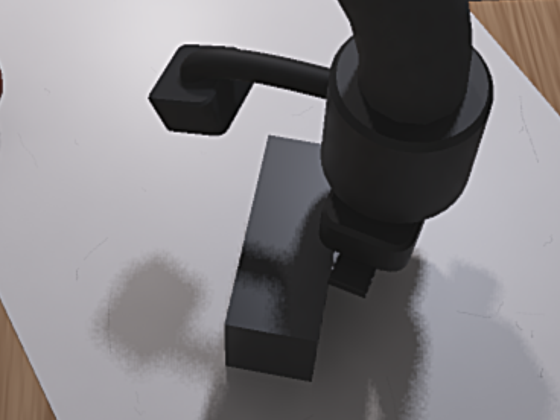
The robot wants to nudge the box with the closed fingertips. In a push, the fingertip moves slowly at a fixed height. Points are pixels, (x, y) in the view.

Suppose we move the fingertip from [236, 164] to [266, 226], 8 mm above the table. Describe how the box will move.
It slides, and turns clockwise by about 10° (seen from above).
